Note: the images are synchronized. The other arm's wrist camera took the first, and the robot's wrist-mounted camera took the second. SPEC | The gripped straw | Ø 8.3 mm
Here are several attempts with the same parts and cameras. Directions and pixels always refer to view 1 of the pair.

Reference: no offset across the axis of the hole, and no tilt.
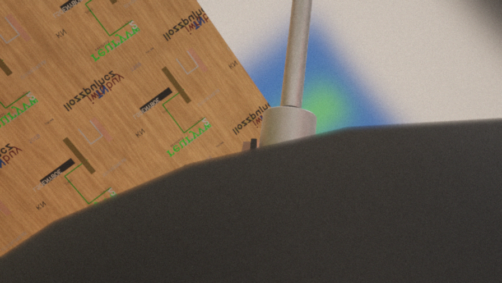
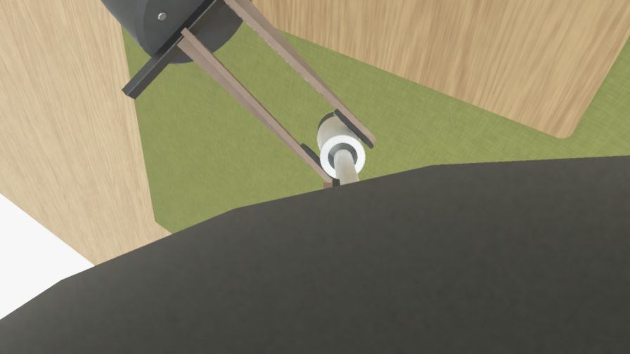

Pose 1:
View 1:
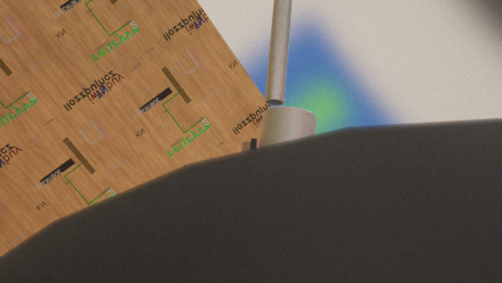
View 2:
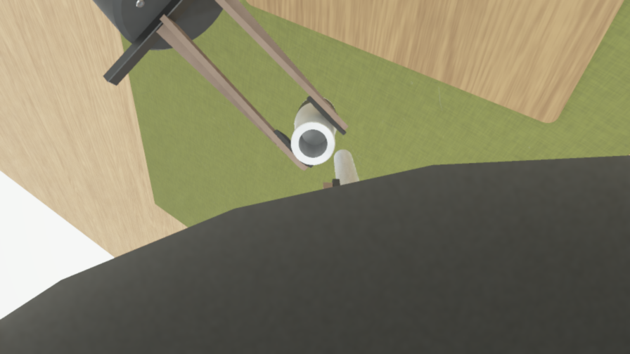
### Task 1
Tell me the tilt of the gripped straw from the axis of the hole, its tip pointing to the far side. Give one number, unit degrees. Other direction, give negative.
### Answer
1.1

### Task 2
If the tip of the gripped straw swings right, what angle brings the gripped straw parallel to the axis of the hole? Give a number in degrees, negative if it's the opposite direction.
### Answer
-1.9

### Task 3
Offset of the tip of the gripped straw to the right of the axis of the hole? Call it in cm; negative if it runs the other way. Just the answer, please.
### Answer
-0.68

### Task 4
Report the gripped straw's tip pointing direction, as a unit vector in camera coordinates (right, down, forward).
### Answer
[-0.09, 0.97, -0.23]

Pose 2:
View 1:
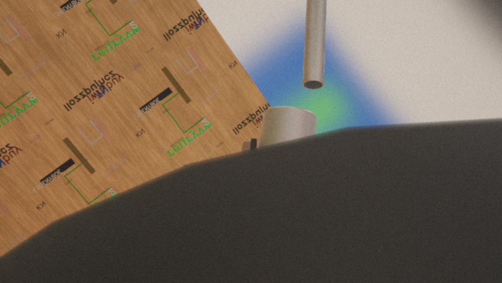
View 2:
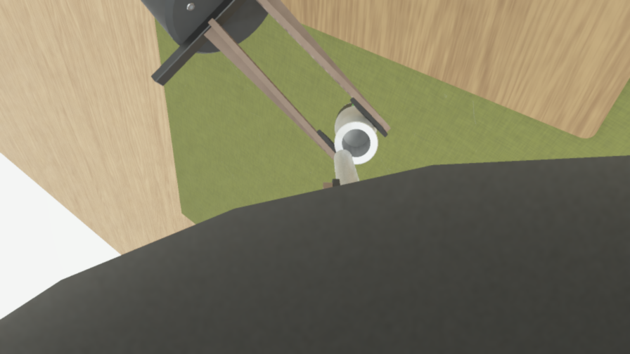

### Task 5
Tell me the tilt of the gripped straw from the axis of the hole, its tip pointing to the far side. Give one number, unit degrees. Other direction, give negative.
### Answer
-2.3

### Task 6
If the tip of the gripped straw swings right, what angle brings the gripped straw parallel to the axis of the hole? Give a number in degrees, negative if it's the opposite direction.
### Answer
-2.6

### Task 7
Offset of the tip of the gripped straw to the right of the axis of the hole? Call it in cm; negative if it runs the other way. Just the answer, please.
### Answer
0.77

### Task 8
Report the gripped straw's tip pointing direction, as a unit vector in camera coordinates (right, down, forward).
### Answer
[-0.09, 0.95, -0.29]

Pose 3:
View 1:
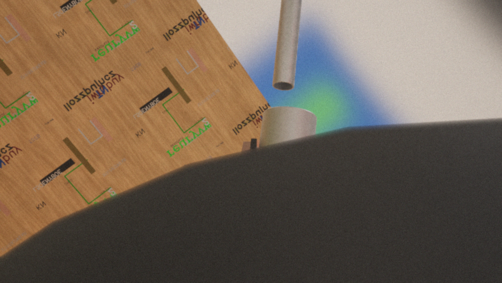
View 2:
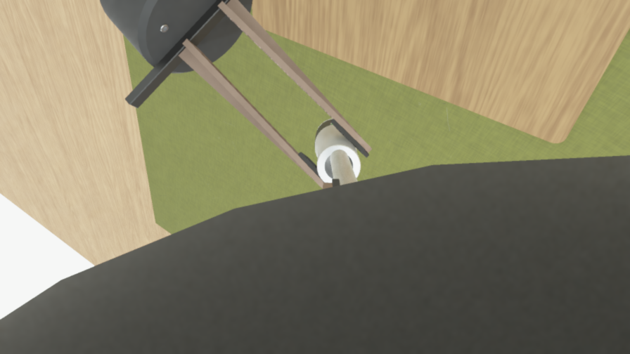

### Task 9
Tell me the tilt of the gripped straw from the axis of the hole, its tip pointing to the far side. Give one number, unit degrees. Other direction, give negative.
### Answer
-0.8

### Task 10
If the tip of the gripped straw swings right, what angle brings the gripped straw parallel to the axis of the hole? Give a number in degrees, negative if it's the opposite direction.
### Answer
-0.9

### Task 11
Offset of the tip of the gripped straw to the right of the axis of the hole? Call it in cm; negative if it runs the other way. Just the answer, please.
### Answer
-0.38

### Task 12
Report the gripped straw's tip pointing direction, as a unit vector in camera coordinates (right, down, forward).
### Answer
[-0.11, 0.96, -0.26]
